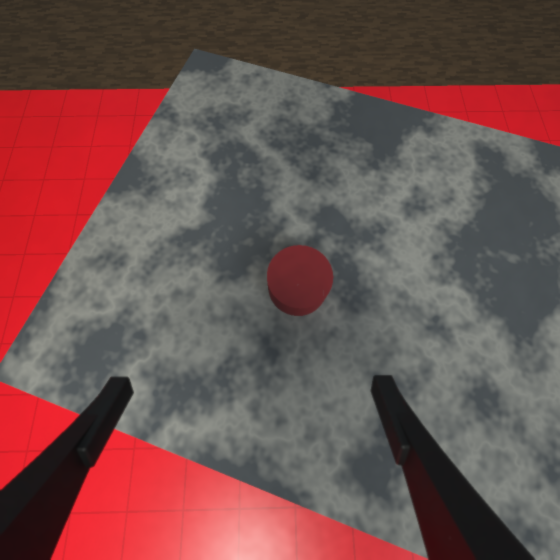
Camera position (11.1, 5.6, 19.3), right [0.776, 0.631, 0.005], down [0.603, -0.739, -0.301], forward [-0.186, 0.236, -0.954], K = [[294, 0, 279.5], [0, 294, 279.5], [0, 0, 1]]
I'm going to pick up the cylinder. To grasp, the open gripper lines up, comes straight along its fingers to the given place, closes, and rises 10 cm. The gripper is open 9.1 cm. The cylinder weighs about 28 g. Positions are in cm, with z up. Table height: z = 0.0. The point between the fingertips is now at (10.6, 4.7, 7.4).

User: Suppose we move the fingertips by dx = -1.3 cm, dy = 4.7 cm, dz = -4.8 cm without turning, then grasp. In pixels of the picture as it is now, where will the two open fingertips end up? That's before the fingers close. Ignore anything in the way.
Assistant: (216, 300) and (373, 299)

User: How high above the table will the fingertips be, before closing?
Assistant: 2.6 cm

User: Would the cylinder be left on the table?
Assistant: Yes.

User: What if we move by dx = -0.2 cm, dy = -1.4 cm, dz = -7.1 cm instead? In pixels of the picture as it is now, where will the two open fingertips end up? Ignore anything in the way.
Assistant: (168, 397) and (320, 396)

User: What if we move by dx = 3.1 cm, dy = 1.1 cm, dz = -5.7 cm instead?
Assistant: (234, 401) and (398, 400)

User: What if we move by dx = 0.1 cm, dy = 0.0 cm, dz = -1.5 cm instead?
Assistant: (149, 383) and (361, 382)

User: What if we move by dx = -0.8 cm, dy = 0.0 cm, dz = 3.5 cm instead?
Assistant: (51, 369) and (385, 367)

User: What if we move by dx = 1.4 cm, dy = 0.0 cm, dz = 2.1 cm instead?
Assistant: (131, 419) and (432, 417)
